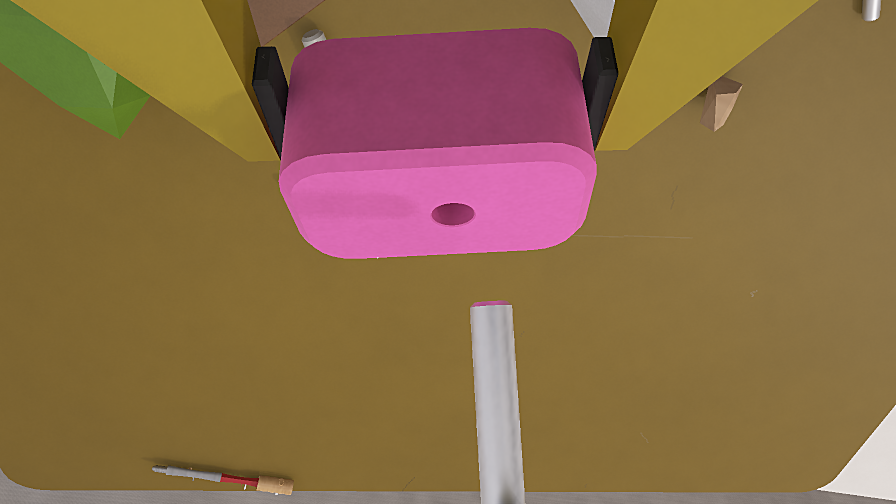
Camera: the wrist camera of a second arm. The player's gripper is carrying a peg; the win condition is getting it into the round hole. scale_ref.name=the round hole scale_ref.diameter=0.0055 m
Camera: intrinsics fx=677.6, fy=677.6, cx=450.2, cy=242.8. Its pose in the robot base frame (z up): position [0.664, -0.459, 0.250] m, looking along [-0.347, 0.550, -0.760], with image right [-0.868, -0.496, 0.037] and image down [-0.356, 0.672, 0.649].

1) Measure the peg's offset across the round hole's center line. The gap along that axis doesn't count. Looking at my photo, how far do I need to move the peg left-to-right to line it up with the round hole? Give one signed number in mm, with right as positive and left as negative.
-4.1 mm
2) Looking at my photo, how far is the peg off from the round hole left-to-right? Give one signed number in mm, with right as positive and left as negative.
+4.1 mm
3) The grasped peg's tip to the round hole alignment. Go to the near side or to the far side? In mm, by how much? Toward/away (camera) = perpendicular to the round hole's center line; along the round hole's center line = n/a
2.8 mm to the near side
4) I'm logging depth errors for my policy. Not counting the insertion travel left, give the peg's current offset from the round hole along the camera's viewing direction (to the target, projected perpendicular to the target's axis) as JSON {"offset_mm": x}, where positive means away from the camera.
{"offset_mm": 2.8}
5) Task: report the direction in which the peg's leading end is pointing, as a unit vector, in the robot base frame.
[0.35, -0.56, -0.75]
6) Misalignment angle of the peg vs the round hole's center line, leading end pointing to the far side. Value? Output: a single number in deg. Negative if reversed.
-21.1
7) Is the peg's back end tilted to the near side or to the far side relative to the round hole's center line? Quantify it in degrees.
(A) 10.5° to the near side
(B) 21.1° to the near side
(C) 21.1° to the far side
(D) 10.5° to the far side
C
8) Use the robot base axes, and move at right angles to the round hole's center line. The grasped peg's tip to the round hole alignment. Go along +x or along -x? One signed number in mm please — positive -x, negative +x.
-4.9
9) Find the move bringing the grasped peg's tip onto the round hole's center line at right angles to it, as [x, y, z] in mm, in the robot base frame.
[4.9, 0.0, 0.9]
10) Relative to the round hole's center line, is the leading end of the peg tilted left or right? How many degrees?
0.2° left
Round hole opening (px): x=453, y=215
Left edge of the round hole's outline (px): x=431, y=216
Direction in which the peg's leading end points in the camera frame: [-0.05, -0.99, 0.15]
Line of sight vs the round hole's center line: 58.1°
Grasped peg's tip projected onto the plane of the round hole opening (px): x=485, y=225
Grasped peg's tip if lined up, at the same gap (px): x=456, y=294
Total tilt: 21.1°
